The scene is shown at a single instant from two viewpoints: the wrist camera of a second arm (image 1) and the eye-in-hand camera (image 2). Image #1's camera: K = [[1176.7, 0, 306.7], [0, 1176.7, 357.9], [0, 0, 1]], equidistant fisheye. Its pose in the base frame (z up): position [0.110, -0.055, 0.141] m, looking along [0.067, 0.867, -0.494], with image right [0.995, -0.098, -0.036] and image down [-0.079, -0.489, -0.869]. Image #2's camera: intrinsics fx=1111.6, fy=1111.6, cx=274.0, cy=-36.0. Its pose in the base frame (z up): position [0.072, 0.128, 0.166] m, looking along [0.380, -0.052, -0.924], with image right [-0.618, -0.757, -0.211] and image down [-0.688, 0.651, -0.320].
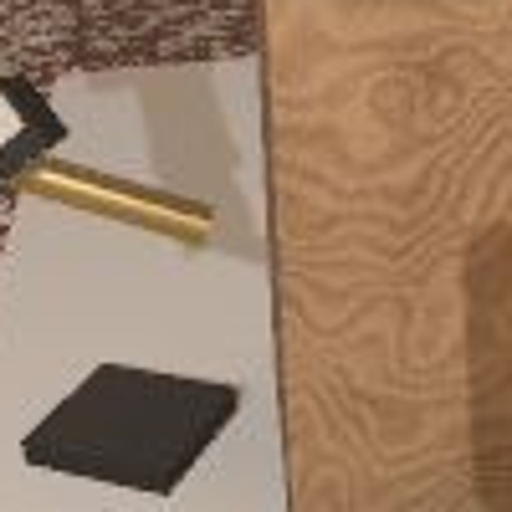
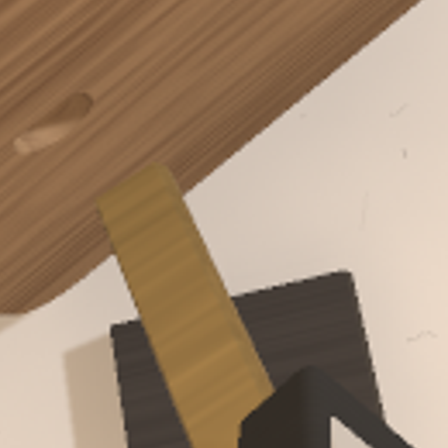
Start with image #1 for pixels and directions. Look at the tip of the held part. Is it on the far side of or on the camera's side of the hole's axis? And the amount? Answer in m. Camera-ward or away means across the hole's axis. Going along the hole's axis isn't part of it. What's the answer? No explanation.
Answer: camera's side, 0.0021 m
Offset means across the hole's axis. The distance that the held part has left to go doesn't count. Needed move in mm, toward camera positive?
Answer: -2.1 mm
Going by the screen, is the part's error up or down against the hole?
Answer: The error is down on the screen.
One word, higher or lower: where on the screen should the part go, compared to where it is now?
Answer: higher
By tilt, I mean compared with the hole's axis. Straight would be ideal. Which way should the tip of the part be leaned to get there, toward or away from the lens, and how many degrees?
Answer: Toward the lens, 3°
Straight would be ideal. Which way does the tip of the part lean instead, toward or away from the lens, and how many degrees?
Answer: Away from the lens, 3°
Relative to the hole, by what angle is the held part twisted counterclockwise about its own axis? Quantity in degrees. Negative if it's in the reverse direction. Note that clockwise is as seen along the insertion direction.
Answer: -3
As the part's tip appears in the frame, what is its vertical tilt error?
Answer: Tip tilted down
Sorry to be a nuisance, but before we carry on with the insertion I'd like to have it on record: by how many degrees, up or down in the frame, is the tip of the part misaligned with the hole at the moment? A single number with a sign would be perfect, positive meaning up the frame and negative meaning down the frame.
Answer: -21°
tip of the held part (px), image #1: (209, 225)
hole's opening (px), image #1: (268, 211)
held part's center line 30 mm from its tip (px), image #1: (56, 178)
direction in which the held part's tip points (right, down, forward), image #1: [0.95, 0.29, 0.13]
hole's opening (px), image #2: (53, 123)
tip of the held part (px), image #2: (134, 191)
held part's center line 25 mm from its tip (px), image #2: (225, 401)
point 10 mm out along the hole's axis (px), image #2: (104, 196)
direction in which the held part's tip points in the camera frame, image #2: [-0.41, -0.60, 0.69]
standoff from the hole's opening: 0.0113 m
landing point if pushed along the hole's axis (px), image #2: (77, 109)
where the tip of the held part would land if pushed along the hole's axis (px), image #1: (269, 221)
